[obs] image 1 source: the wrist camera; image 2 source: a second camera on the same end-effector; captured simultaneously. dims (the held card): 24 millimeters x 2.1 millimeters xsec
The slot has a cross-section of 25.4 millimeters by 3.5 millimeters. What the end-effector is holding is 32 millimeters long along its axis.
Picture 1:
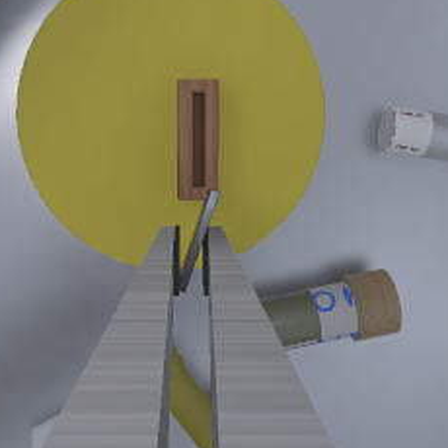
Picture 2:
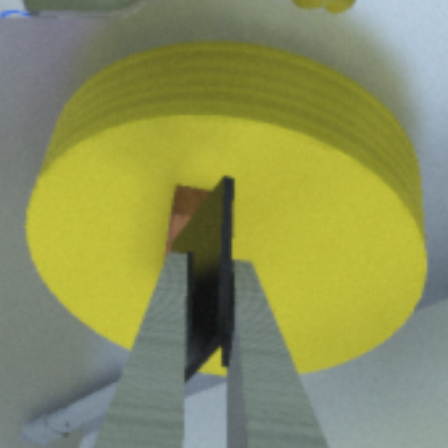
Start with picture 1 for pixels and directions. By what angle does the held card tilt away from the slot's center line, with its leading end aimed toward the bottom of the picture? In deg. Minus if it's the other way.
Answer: 3.7
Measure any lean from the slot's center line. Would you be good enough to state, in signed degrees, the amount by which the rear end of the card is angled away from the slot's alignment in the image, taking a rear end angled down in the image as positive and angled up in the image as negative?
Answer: -3.7°
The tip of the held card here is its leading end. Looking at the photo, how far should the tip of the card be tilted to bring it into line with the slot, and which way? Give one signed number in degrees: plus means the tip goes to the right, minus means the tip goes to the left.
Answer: -4.8°
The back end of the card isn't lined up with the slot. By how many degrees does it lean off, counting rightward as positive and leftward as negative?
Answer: -4.8°
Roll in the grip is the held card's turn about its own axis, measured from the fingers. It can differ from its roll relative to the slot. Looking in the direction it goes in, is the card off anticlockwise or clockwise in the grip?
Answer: clockwise
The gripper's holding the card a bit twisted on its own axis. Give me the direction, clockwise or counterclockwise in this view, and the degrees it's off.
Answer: Clockwise, 19.0°
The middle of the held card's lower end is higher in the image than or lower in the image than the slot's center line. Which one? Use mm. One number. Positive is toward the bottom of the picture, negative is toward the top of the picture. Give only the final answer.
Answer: 24.5
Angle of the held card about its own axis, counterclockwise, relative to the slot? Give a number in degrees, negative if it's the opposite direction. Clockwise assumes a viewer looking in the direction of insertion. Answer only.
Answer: -19.0
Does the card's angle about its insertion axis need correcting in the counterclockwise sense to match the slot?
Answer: Yes.
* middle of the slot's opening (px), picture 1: (199, 140)
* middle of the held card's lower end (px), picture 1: (197, 232)
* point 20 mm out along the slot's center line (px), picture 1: (206, 140)
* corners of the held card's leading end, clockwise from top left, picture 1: (208, 188), (215, 191), (186, 275), (179, 272)
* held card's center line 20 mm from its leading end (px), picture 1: (197, 237)
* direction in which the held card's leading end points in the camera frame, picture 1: [0.00, -0.09, 1.00]
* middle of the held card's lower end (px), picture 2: (201, 210)
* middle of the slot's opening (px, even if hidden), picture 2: (189, 268)
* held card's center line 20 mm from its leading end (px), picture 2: (195, 305)
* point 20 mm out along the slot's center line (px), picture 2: (174, 354)
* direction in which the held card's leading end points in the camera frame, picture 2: [0.07, -0.64, 0.76]
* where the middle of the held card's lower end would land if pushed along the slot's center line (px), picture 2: (205, 191)
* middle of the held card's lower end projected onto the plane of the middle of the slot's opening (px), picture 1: (196, 229)
